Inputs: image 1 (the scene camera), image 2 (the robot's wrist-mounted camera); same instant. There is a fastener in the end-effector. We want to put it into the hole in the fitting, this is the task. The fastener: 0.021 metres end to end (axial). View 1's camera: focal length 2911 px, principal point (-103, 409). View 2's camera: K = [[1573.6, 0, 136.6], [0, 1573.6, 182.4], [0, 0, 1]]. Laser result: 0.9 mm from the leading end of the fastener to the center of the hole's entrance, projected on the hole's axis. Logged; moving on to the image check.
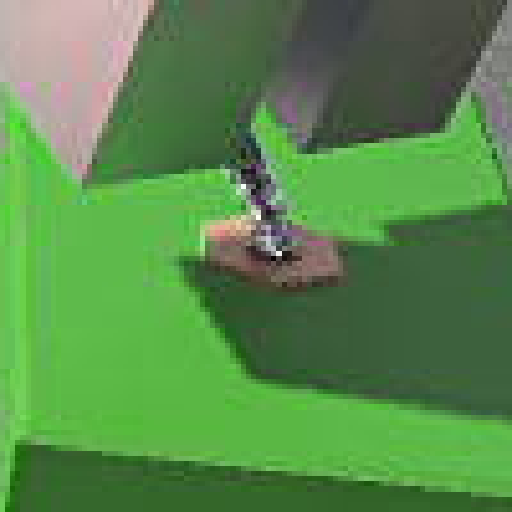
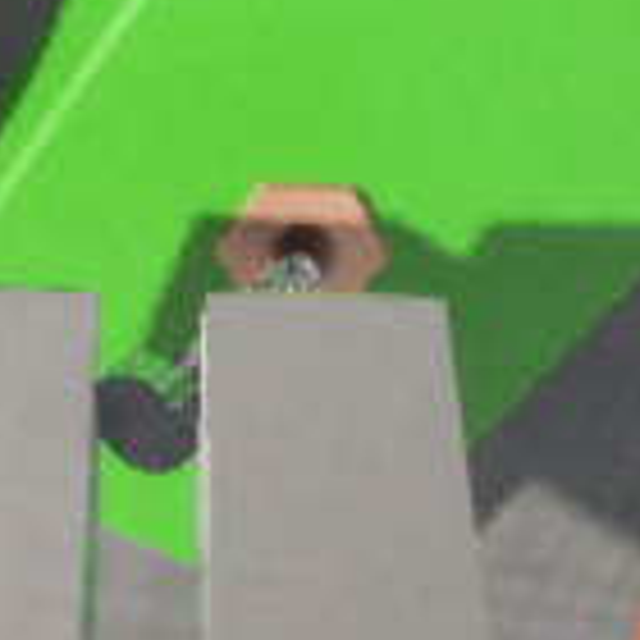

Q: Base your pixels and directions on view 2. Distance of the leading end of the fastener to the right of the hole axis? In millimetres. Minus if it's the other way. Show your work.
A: Tip at (299, 270), hole at (301, 254)
Gap along the axis ≈ 0.9 mm
Pushed straight in, it lands at (298, 263)
Its miss has a component of 3.6 px to the left
Scale that way ≈ 14.36 px/mm
Offset = 3.6 / 14.36 = 0.3 mm
So: -0.3
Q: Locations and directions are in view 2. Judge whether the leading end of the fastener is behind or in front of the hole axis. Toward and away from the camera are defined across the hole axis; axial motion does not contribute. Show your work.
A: View 2: tip at (299, 270), hole at (301, 254)
View 1: tip at (278, 242), hole at (271, 247)
Let g be the gap along the axis, d the offset away from view 2's camera, and s the offset to the right in view 2
s ≈ -0.2 mm
In view 2 it looks 1.1 mm out along the axis: 0.57 g + 0.82 d = 1.1
In view 1 it looks 0.5 mm out along the axis: 0.9 g - 0.27 d + 0.33 s = 0.5
Solving: g = 0.9 mm, d = 0.7 mm
So: behind
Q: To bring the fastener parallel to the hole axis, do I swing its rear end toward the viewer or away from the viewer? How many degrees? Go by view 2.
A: 8° away
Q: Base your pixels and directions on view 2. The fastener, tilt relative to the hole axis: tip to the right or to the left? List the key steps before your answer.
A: Tip at (299, 270)
20 mm back along its center line: (143, 419)
If it were straight, that would be at (322, 465)
The difference has a component of 174.1 px to the left
At about 16.76 px/mm, that's 174.1 / 16.76 = 10.4 mm
Its rear end leans asin(10.4 / 20) = 31° that way, so its tip points to the right
So: right
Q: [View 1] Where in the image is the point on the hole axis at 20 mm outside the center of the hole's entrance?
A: (318, 10)
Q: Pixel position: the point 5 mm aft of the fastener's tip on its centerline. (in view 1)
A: (259, 197)
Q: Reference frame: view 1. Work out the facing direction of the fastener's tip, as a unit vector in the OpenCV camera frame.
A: [0.38, 0.65, 0.66]
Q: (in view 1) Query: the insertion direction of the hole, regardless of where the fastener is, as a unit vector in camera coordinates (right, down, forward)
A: [-0.11, 0.86, 0.50]
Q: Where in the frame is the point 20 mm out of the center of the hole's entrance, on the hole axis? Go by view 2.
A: (324, 445)
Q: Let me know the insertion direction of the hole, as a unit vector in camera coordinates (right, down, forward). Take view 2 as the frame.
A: [0.02, -0.53, 0.85]
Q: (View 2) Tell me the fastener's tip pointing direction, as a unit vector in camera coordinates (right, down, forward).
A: [0.55, -0.41, 0.73]
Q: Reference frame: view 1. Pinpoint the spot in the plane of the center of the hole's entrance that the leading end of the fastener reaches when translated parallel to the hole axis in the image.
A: (276, 252)
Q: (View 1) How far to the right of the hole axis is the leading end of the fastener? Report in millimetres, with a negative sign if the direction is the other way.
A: 0.4
